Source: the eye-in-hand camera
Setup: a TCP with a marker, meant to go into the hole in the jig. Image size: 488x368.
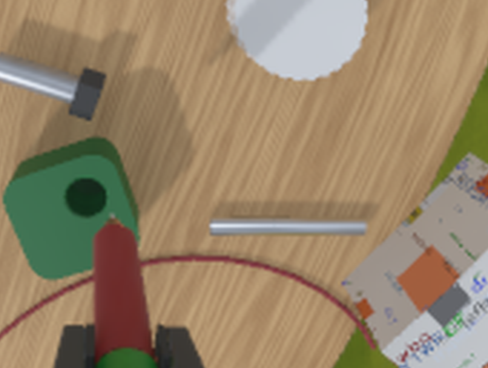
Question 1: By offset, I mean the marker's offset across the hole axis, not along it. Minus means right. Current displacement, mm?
-11.8 mm

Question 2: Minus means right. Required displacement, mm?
11.8 mm

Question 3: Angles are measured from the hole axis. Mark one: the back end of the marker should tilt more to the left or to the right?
left

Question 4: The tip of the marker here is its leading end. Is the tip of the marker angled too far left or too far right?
Too far left

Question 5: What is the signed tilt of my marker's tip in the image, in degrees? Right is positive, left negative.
-3°
